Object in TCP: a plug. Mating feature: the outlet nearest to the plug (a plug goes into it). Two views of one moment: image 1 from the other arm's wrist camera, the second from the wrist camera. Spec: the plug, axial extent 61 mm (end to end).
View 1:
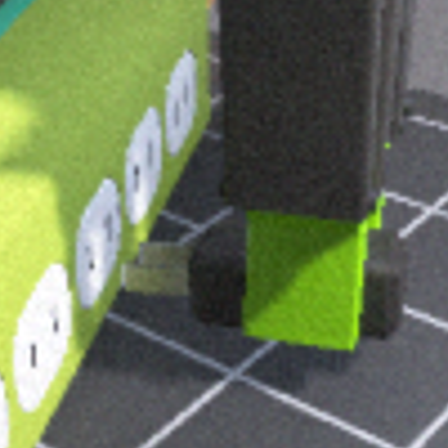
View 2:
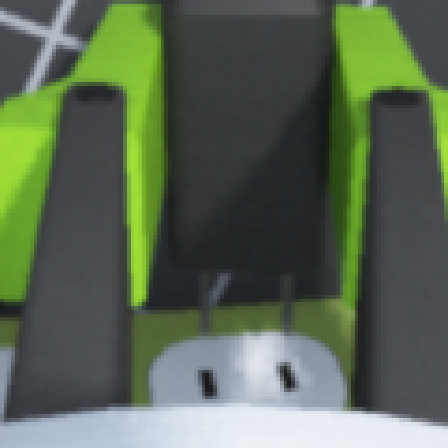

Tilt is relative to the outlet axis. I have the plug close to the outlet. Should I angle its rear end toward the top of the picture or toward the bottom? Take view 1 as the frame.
Bottom

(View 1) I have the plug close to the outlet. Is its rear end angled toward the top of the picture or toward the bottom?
Top

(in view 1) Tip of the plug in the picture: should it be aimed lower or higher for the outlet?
higher

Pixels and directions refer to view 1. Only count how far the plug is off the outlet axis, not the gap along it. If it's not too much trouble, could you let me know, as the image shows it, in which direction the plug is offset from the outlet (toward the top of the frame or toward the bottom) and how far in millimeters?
Toward the bottom of the frame, 4.1 mm

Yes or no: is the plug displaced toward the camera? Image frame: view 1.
No

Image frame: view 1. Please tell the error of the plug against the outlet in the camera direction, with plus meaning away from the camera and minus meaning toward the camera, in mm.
+2.4 mm

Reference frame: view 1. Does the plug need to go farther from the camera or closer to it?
Closer to the camera, by 2.4 mm.
